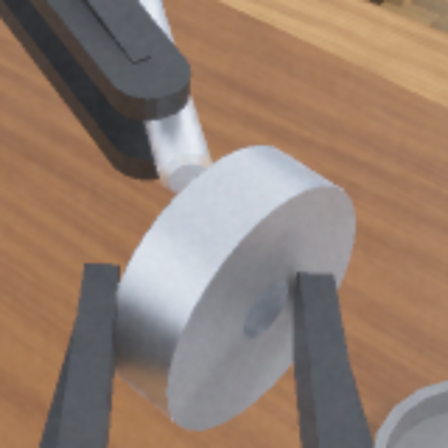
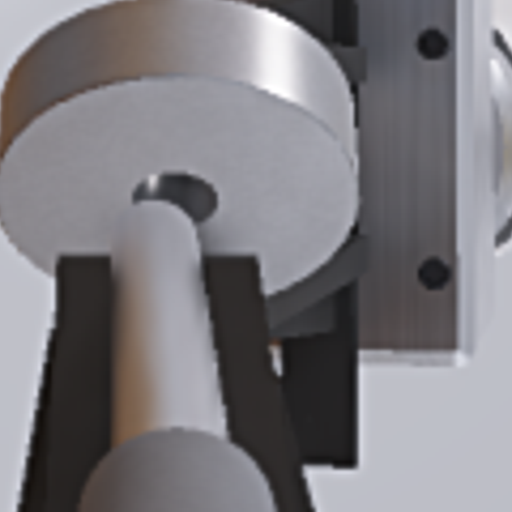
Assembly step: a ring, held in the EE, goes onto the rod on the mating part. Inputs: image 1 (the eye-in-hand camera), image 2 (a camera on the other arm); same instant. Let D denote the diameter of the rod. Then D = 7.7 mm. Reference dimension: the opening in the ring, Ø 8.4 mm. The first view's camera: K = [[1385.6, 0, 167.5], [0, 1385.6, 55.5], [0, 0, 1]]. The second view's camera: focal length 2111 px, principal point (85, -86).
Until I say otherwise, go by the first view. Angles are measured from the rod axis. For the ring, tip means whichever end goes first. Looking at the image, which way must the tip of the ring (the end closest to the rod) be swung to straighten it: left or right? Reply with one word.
right
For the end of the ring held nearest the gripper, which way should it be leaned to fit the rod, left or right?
left
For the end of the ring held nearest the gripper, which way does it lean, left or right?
right
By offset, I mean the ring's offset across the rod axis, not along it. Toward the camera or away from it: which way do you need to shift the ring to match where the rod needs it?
Away
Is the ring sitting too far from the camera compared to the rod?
No
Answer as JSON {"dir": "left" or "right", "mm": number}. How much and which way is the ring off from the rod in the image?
{"dir": "left", "mm": 1.2}
